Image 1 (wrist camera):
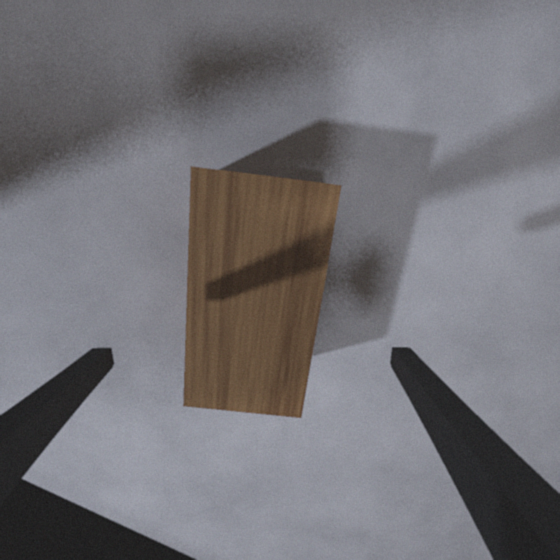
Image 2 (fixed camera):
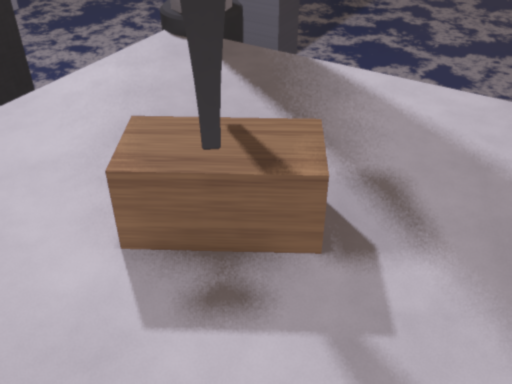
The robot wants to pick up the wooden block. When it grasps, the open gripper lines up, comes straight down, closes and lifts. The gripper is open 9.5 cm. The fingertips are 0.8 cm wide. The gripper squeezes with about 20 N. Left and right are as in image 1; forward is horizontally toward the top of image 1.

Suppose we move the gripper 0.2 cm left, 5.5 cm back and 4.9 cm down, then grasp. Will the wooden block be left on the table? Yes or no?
Yes
